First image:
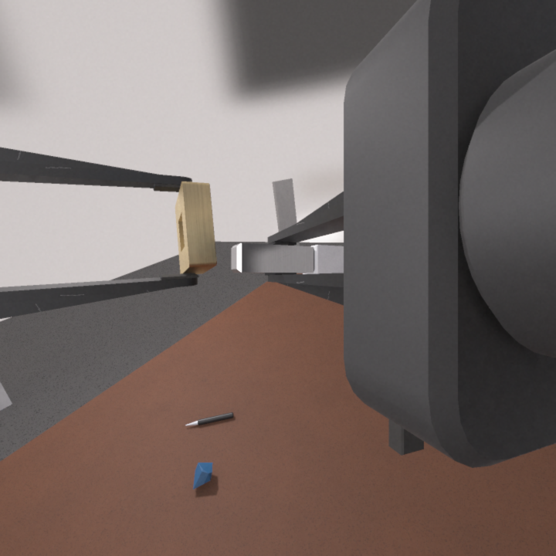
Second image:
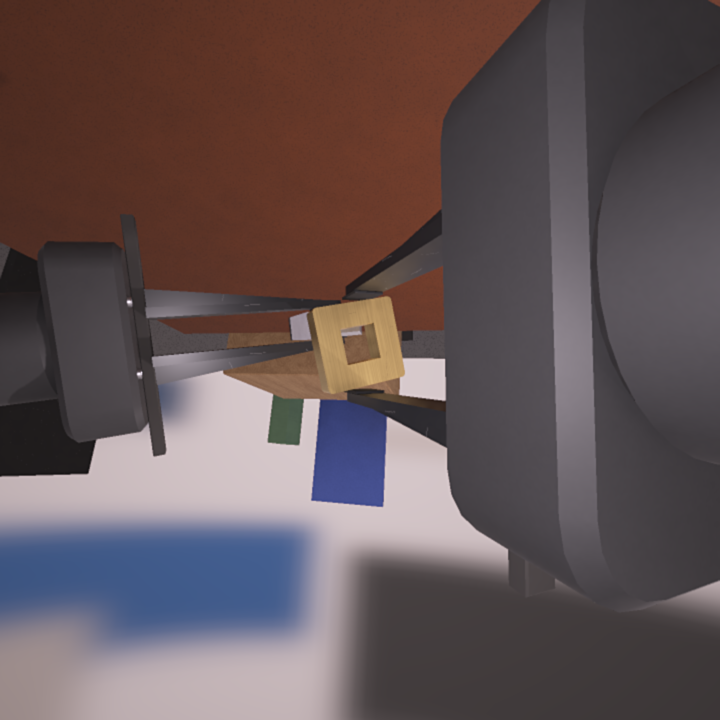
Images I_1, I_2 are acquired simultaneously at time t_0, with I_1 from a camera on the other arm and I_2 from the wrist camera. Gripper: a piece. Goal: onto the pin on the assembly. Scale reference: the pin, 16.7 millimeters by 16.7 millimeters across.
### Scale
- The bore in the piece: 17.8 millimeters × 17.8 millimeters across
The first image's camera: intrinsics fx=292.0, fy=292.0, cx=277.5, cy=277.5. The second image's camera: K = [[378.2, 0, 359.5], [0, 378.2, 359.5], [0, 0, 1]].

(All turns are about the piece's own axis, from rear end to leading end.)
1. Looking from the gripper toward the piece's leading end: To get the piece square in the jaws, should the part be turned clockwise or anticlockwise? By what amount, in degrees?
11° clockwise
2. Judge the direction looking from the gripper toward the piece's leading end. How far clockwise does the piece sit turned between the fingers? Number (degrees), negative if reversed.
-11
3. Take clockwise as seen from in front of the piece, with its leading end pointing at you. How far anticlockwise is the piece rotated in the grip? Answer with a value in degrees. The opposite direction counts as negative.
-11
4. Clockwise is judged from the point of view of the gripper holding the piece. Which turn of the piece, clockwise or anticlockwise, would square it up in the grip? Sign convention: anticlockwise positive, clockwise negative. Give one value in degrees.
-11
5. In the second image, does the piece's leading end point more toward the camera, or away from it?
away
